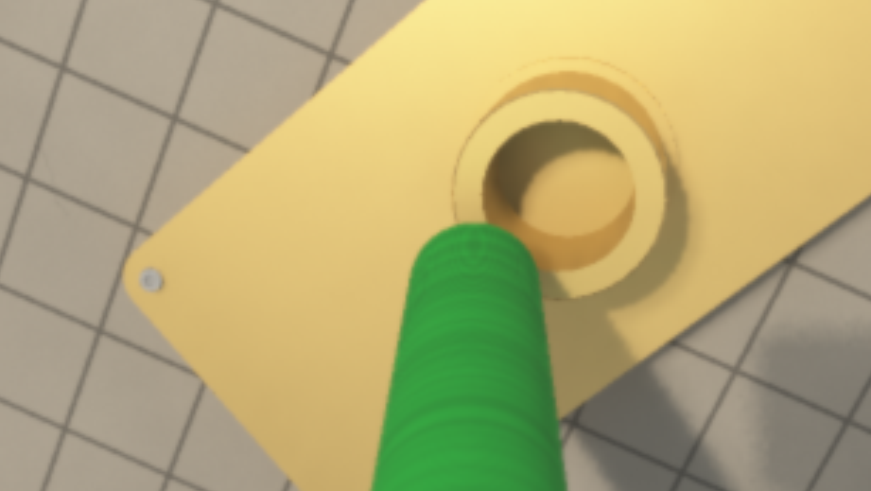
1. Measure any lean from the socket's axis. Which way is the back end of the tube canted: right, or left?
It's canted right.

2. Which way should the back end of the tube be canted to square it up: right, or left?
It should be canted left.

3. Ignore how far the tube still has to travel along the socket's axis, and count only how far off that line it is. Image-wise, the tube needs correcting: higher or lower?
Higher

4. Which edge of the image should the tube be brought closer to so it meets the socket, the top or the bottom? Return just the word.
top

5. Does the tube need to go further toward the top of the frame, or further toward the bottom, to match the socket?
Further toward the top

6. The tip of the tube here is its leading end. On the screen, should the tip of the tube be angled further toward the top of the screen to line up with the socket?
No

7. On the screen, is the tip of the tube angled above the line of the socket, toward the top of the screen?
Yes

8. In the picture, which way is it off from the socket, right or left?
left

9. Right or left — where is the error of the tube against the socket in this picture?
Left
